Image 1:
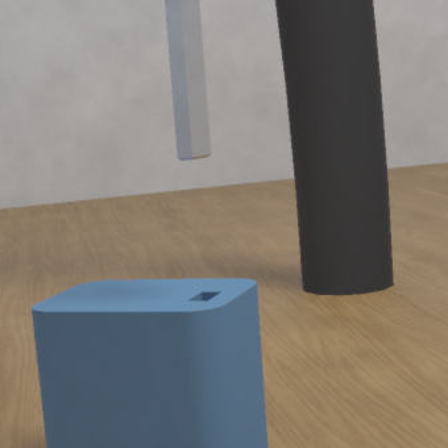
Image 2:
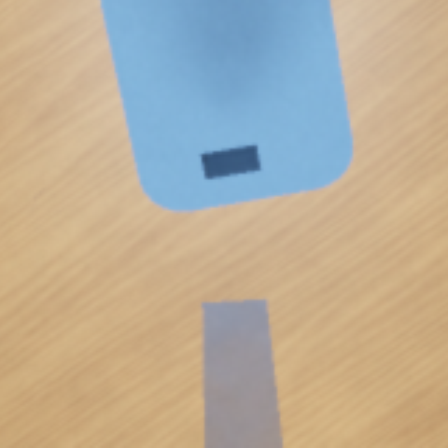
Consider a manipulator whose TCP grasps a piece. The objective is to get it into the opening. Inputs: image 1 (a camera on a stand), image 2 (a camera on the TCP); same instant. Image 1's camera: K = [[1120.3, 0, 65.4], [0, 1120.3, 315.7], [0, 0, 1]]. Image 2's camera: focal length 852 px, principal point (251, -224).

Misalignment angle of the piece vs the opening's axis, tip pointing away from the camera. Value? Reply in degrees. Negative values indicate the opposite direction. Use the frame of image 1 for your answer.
-2
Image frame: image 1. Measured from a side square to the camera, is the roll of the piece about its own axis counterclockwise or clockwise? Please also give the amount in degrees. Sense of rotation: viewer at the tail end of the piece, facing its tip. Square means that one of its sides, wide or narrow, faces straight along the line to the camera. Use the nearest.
clockwise, 29°
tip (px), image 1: (194, 159)
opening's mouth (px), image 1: (204, 296)
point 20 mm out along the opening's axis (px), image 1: (199, 231)
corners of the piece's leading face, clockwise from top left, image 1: (181, 160), (197, 158), (207, 157), (191, 159)
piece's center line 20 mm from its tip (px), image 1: (189, 91)
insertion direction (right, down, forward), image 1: [0.10, 0.97, 0.20]
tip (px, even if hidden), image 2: (234, 310)
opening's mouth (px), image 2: (230, 162)
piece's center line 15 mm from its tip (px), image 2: (239, 382)
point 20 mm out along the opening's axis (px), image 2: (231, 224)
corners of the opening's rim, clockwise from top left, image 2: (200, 154), (256, 144), (261, 170), (205, 179)
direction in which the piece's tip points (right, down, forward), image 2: [-0.07, -0.16, 0.98]
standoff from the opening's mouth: 41.9 mm
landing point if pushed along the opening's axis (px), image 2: (231, 162)
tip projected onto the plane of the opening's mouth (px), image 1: (205, 296)
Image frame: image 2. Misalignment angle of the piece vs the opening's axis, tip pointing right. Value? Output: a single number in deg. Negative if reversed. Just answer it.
-2
